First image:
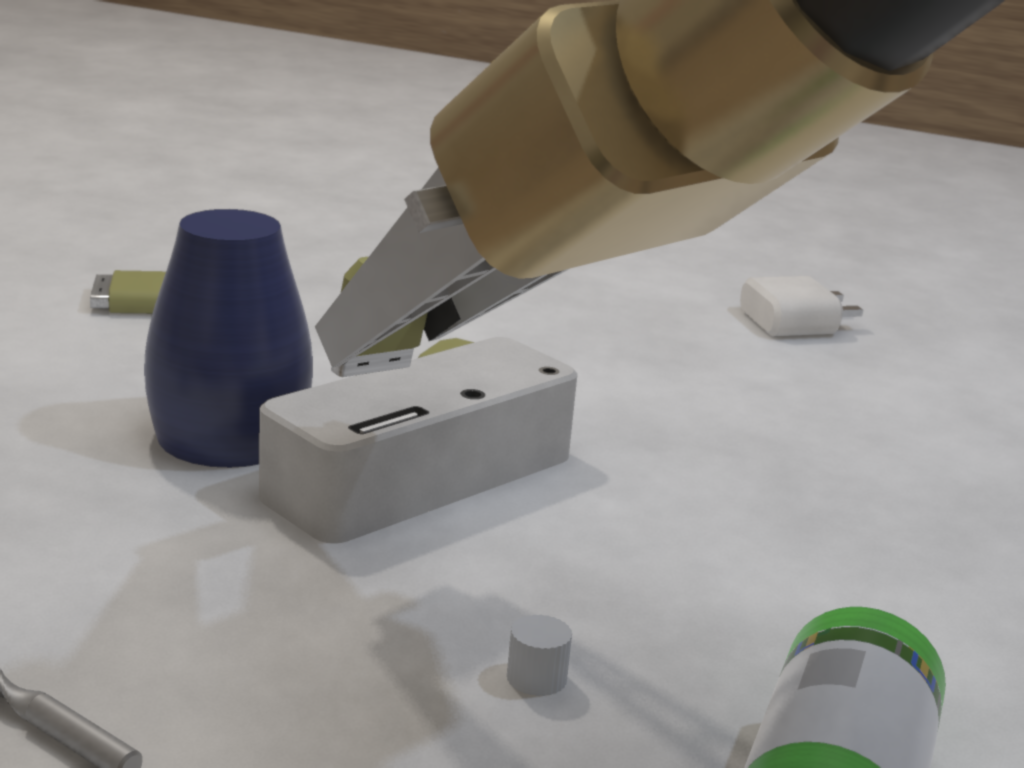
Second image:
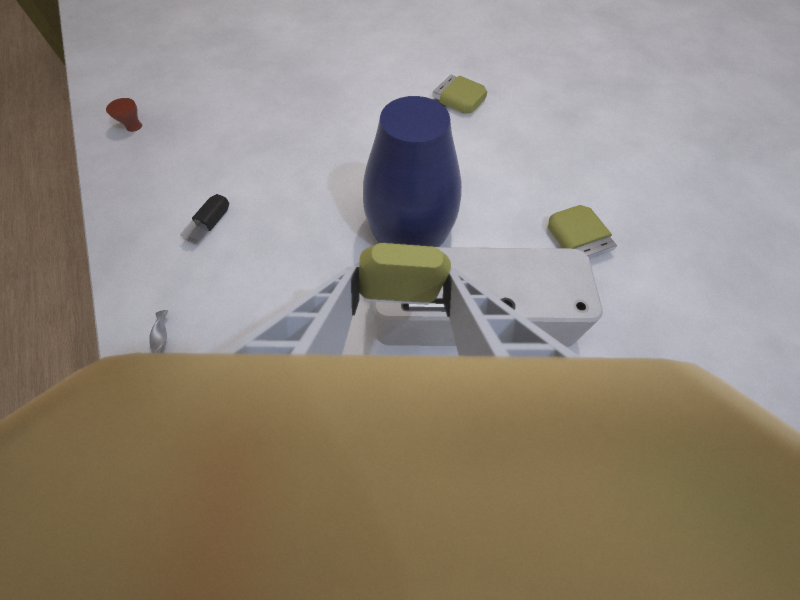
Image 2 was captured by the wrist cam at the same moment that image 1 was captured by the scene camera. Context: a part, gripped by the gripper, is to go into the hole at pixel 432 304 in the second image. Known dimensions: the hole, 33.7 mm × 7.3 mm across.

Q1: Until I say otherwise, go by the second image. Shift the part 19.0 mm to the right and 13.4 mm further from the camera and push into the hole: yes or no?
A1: No. Tilt the part's top 6.8 degrees to the left and 5.0 degrees further from the camera, pivoting on its bottom. Then make that move, and slide it straight in.
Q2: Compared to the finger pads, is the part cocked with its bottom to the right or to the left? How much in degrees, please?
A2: left, 6.4 degrees
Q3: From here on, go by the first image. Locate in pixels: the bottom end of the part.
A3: [371, 368]
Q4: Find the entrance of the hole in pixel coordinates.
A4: [389, 419]
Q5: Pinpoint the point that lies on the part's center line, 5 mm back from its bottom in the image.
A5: [373, 355]
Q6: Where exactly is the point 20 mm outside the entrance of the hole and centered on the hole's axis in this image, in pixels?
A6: [391, 371]
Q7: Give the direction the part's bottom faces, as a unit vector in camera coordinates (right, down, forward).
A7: [-0.22, 0.90, 0.39]
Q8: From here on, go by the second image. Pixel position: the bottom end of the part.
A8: [396, 296]
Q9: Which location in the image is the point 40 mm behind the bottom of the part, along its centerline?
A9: [407, 257]
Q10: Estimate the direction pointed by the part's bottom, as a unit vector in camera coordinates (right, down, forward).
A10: [-0.12, 0.39, 0.91]
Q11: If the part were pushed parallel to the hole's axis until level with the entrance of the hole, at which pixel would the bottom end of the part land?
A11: [396, 323]
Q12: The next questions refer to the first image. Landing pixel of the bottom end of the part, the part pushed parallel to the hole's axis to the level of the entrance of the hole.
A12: [367, 444]
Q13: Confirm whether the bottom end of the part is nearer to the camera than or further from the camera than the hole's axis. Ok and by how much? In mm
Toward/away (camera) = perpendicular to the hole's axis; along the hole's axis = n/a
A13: nearer, 22.0 mm
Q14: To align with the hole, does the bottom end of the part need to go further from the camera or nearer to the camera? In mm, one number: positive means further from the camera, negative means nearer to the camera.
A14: 22.0
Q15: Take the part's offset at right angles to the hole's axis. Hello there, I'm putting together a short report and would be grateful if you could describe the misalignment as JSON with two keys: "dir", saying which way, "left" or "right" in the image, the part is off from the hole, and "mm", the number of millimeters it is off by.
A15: {"dir": "left", "mm": 7.6}
